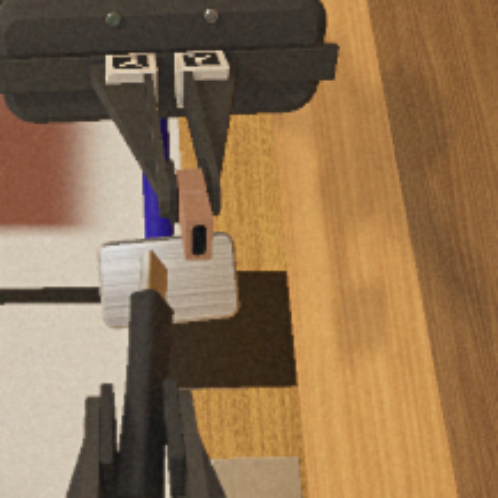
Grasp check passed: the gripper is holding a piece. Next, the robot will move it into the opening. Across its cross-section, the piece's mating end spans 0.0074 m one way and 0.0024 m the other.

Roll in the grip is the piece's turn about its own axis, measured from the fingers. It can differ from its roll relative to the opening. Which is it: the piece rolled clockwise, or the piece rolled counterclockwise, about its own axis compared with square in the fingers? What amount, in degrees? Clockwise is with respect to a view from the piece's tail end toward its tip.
Counterclockwise, 28 degrees

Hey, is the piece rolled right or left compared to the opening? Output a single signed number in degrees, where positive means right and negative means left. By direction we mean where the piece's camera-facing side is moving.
-27

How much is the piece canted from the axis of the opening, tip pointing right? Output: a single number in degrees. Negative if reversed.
8

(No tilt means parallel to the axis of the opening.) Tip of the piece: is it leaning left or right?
Right.

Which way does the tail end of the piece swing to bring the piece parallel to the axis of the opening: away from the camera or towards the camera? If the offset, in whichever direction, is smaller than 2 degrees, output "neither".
Towards

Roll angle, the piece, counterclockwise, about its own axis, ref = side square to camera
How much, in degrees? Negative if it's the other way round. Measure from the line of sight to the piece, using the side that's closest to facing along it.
30

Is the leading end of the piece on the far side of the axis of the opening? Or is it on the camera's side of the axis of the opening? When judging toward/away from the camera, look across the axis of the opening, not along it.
Camera's side

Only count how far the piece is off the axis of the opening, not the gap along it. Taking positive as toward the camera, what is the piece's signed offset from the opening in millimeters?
+9.8 mm
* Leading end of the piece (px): [155, 261]
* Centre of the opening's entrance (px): [199, 240]
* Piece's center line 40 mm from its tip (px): [141, 468]
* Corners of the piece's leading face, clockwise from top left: [140, 252], [151, 248], [169, 270], [158, 273]
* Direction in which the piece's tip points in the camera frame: [0.05, -0.78, 0.63]
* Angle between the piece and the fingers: 17 degrees
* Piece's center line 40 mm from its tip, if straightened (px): [172, 433]
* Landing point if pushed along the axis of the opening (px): [150, 210]
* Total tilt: 16 degrees
